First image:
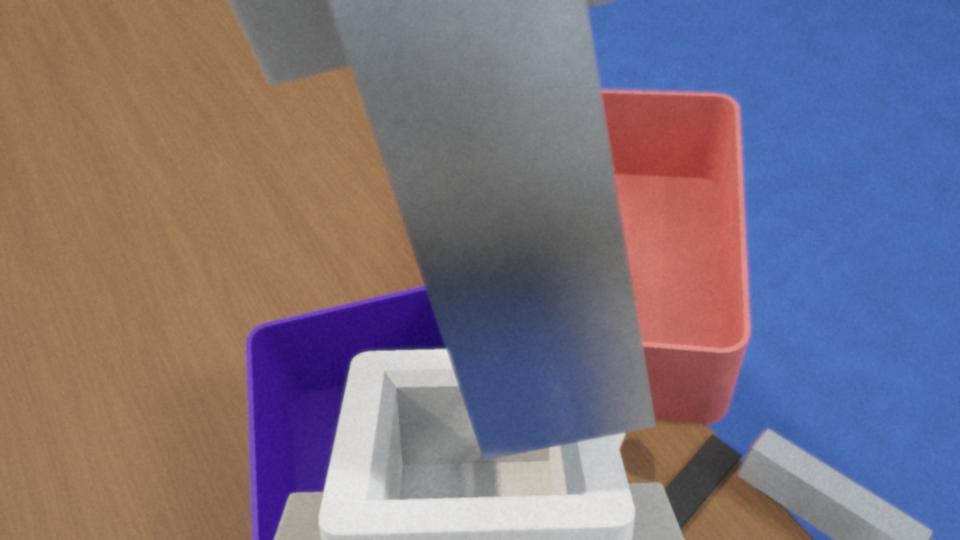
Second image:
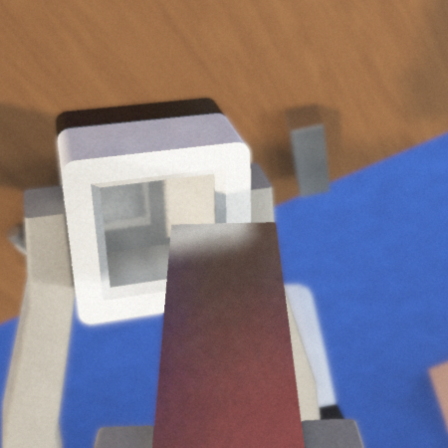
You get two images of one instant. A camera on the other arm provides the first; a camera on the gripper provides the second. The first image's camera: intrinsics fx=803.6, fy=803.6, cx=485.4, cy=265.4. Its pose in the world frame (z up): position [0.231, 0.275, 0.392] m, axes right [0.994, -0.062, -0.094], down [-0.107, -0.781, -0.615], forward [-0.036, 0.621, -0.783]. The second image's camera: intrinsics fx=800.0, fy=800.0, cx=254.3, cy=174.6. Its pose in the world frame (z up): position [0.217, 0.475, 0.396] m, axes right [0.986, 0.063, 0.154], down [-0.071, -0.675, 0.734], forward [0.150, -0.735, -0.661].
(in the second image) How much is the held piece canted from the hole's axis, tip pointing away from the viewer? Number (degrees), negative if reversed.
-1
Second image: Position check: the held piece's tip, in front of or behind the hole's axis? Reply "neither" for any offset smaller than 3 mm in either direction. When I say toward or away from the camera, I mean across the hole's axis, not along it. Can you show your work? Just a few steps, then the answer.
The second image: tip at (224, 264), hole at (163, 235)
The first image: tip at (559, 388), hole at (475, 426)
Let g be the gap along the axis, d the offset away from the second image's camera, and s the offset to the right in the second image
s ≈ 10.3 mm
In the second image it looks 10.6 mm out along the axis: 0.49 g + 0.87 d - 0.05 s = 10.6
In the first image it looks 4.9 mm out along the axis: 0.77 g - 0.61 d + 0.18 s = 4.9
Solving: g = 9.7 mm, d = 7.3 mm
Answer: Behind
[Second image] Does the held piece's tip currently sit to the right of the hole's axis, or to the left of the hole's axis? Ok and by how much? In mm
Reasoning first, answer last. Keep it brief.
Tip at (224, 264), hole at (163, 235)
Gap along the axis ≈ 9.7 mm
Pushed straight in, it lands at (215, 244)
Its miss has a component of 45.0 px to the right
Scale that way ≈ 4.39 px/mm
Offset = 45.0 / 4.39 = 10.3 mm
Answer: Right, 10.3 mm
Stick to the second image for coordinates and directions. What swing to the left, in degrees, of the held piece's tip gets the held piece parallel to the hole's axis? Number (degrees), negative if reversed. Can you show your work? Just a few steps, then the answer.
Tip at (224, 264)
50 mm back along its center line: (228, 439)
If it were straight, that would be at (293, 412)
The difference has a component of 71.0 px to the left
At about 6.04 px/mm, that's 71.0 / 6.04 = 11.8 mm
Its tail end leans asin(11.8 / 50) = 14° that way, so its tip points to the right
Answer: 14
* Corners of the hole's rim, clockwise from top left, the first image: (395, 377), (552, 373), (570, 484), (381, 489)
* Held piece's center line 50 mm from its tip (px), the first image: (475, 45)
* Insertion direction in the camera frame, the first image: [0.01, 0.88, 0.47]
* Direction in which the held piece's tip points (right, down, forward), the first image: [0.23, 0.81, 0.54]
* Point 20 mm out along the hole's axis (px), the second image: (178, 280)
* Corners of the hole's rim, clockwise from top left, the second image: (100, 191), (216, 177), (219, 275), (110, 292)
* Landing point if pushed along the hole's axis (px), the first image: (557, 442)
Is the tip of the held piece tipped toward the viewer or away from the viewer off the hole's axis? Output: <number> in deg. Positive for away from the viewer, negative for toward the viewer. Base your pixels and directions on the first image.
6
